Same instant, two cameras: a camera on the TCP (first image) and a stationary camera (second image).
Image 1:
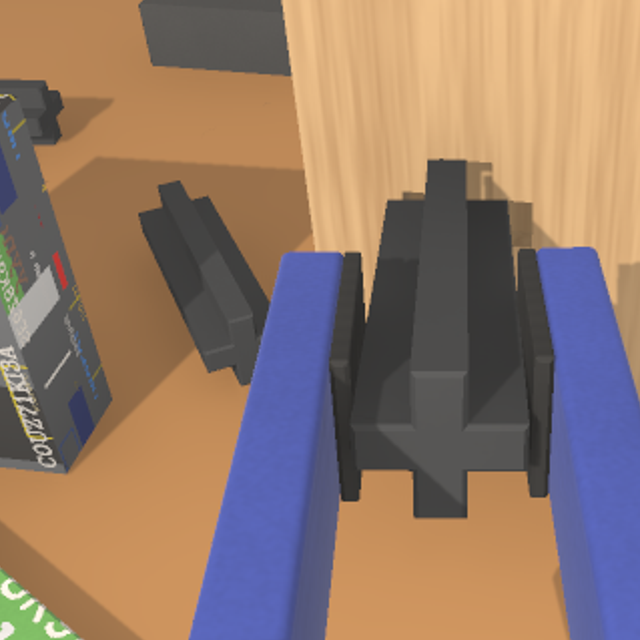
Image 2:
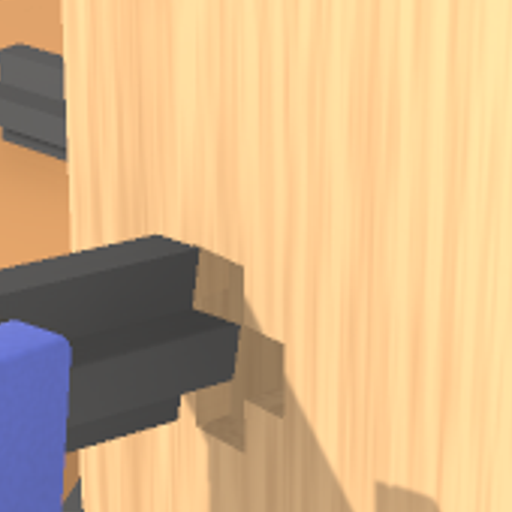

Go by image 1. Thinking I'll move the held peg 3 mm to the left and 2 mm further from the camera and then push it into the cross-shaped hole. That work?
No. That move goes the wrong way. Tilt the held peg's tail end 7.7 degrees to the left and 13.7 degrees further from the camera, pivoting on its leading end. Shift the held peg 3 mm to the right and 2 mm further from the camera. Then push it straight in.
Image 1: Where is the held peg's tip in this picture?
(447, 216)
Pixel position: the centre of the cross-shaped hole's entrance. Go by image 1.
(467, 219)
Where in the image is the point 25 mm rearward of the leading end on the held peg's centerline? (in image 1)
(445, 291)
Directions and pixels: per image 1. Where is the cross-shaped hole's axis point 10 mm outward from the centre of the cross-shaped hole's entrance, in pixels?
(452, 257)
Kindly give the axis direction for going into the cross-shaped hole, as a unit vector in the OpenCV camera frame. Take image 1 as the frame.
[0.20, -0.65, 0.73]
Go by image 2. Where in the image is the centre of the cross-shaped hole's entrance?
(219, 349)
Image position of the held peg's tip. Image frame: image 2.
(170, 327)
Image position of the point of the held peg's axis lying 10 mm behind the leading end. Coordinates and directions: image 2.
(100, 345)
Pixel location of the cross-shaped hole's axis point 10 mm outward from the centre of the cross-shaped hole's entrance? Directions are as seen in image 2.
(135, 379)
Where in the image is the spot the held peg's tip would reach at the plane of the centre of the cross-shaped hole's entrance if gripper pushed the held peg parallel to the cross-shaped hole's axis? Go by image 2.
(206, 314)
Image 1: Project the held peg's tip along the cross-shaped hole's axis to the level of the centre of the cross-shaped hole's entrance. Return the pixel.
(453, 201)
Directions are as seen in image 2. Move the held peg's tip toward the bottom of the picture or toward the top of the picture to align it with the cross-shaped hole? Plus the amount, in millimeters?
4 mm down
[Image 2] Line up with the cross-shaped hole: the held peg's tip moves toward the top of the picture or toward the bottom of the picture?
Down
